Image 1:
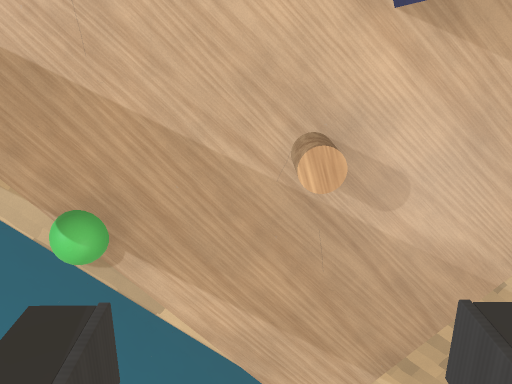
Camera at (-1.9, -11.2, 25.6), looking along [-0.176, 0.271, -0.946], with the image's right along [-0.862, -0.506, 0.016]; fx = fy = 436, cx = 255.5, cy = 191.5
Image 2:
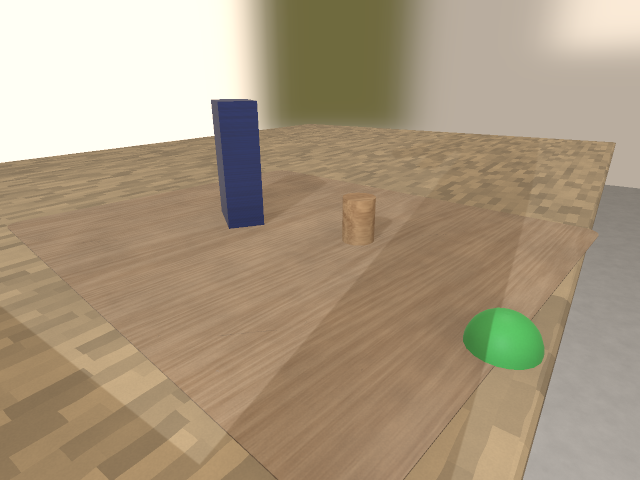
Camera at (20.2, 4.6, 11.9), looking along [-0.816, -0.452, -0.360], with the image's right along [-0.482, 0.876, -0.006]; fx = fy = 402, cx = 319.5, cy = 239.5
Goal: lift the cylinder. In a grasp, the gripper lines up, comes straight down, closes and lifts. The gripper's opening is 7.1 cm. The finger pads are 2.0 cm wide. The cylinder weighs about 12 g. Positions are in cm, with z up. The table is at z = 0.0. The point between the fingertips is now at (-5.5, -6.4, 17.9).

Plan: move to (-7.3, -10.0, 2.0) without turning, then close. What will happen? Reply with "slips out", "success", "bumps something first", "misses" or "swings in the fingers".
misses

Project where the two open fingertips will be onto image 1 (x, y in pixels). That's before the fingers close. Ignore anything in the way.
(257, 116) and (388, 116)

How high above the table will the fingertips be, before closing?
2.0 cm
